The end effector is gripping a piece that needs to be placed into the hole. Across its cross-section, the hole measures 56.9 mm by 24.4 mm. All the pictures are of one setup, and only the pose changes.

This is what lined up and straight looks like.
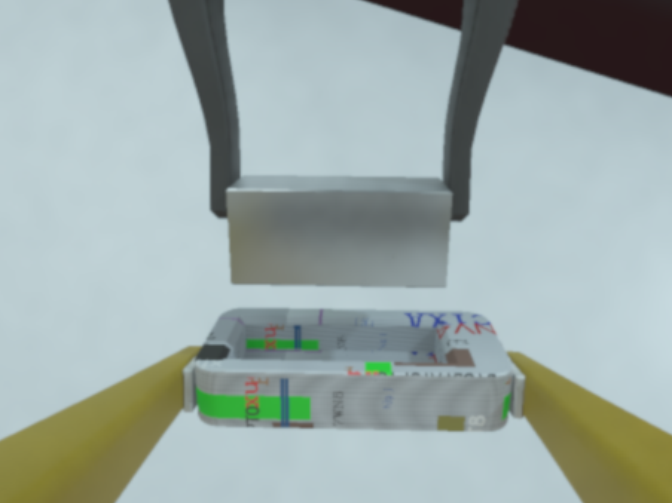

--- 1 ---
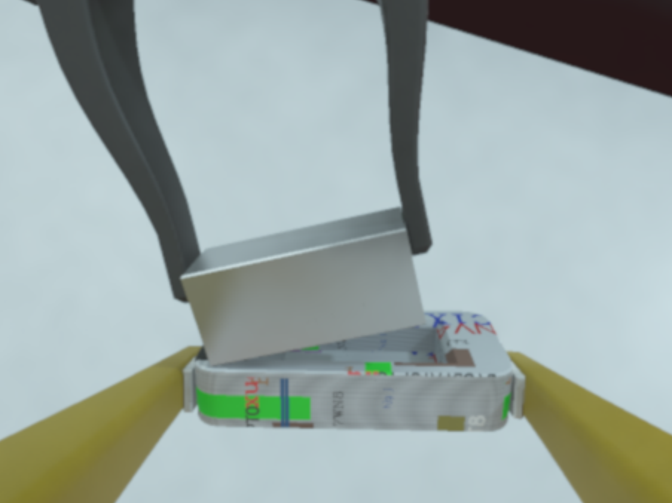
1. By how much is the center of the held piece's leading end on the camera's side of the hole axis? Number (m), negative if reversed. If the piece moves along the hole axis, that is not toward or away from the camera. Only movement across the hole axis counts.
0.008
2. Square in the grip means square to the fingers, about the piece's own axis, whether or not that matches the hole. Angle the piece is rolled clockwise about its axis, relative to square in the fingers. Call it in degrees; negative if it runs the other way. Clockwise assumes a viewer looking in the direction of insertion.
0
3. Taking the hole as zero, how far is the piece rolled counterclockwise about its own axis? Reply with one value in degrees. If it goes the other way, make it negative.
-1
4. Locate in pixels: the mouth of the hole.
(339, 337)
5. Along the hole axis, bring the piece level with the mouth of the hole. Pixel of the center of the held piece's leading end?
(320, 350)
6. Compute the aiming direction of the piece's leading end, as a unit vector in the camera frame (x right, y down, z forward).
[0.23, 0.93, 0.30]

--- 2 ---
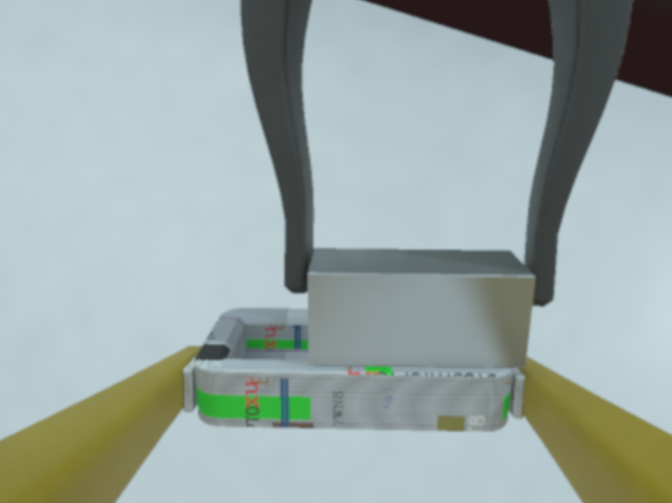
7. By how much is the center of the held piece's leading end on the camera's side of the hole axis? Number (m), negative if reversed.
0.005
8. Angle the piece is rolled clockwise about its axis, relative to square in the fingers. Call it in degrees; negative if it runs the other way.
-7
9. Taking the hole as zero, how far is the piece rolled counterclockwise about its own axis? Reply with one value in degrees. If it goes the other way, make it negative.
1
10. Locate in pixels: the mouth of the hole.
(339, 337)
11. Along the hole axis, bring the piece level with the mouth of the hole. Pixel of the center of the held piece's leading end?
(412, 348)
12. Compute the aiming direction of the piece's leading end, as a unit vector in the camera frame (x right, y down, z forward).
[-0.01, 0.96, 0.29]

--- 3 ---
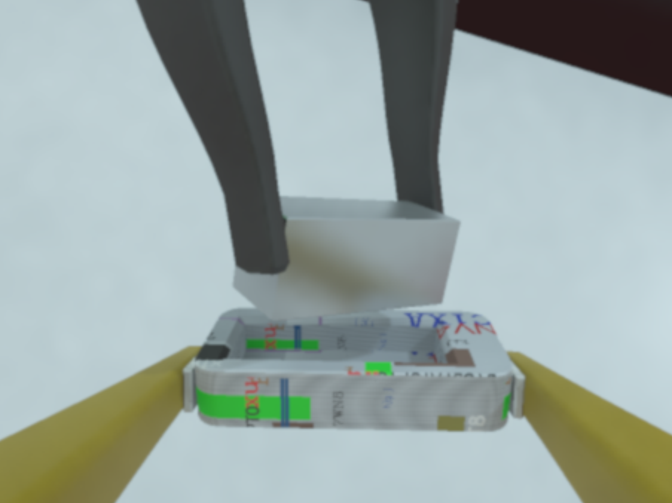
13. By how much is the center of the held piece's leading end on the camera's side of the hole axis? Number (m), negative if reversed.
0.003
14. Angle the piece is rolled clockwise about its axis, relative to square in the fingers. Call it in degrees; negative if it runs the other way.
14
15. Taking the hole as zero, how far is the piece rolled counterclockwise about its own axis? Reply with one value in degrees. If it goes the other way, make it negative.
36
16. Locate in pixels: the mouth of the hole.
(339, 337)
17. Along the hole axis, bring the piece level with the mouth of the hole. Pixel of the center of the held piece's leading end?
(341, 341)
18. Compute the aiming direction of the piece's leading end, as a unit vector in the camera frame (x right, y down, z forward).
[-0.17, 0.95, 0.26]

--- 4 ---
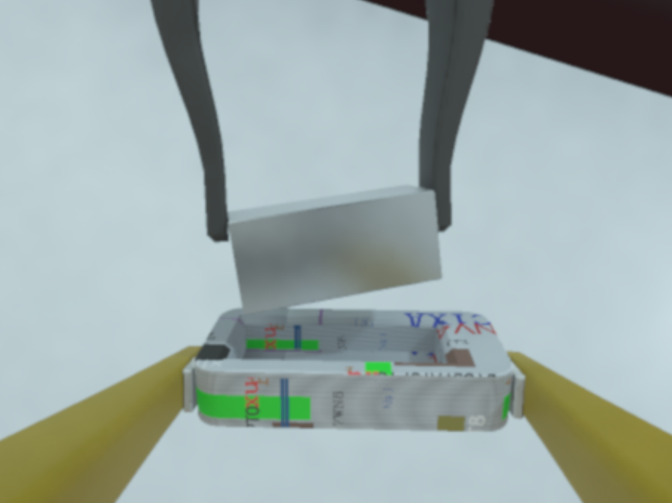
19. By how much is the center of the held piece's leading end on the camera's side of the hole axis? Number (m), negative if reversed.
-0.006
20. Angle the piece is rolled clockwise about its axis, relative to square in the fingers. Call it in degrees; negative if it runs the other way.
-1
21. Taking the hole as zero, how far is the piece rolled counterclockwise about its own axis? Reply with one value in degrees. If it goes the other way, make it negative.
14
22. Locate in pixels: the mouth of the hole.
(339, 337)
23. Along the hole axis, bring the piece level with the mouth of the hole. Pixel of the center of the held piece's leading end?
(337, 328)
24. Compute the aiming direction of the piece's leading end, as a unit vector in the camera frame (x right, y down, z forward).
[0.12, 0.97, 0.21]

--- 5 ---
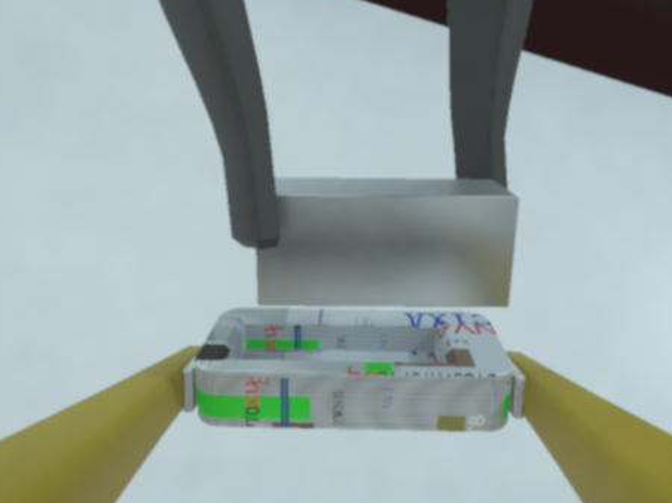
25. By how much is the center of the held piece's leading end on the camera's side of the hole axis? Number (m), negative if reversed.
0.020
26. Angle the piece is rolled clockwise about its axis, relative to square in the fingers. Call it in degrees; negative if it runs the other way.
31
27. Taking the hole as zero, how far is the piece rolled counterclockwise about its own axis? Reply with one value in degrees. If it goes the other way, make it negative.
2
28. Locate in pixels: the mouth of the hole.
(339, 337)
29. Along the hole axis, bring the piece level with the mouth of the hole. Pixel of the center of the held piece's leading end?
(377, 373)
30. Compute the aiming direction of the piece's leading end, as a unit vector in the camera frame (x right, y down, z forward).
[-0.01, 0.96, 0.28]

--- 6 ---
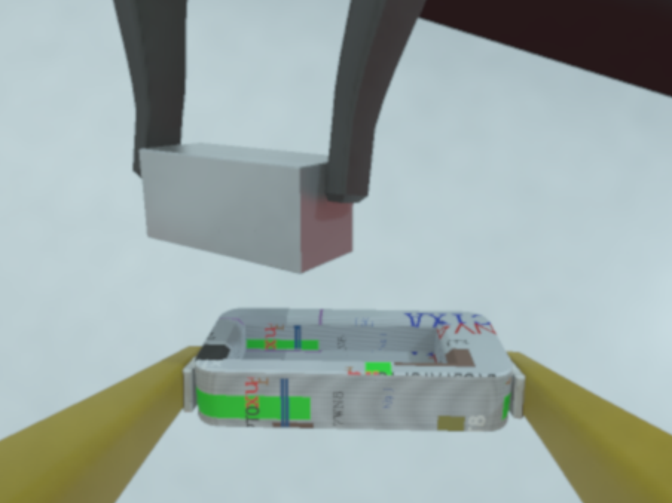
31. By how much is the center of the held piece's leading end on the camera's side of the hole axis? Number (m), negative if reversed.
-0.004
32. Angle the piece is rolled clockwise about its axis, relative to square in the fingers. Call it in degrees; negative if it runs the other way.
6
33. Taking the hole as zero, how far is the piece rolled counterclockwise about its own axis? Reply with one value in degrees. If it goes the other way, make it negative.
-33
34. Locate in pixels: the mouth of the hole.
(339, 337)
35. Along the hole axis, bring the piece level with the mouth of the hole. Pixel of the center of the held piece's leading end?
(249, 334)
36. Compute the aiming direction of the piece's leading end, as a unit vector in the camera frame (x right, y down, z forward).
[-0.01, 0.96, 0.28]

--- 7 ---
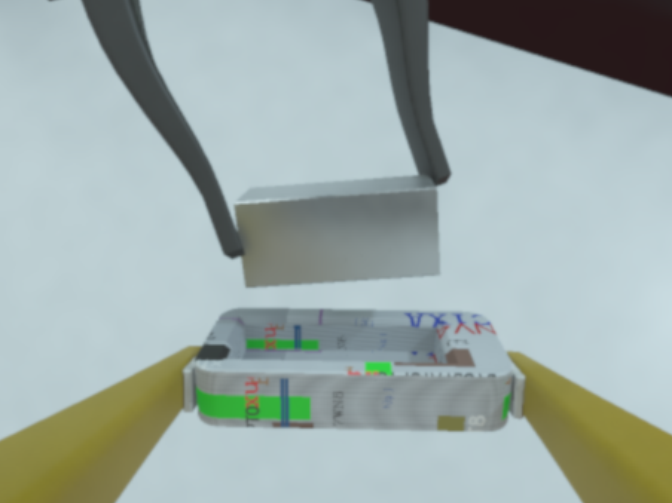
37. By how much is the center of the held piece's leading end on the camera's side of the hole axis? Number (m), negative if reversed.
-0.014
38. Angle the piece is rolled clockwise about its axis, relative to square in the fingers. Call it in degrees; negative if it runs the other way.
18
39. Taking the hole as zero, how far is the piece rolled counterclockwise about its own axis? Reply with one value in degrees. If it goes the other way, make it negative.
-1
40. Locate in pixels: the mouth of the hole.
(339, 337)
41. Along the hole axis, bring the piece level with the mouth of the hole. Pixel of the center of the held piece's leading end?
(343, 317)
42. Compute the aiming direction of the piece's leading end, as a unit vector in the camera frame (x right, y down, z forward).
[0.08, 0.95, 0.29]
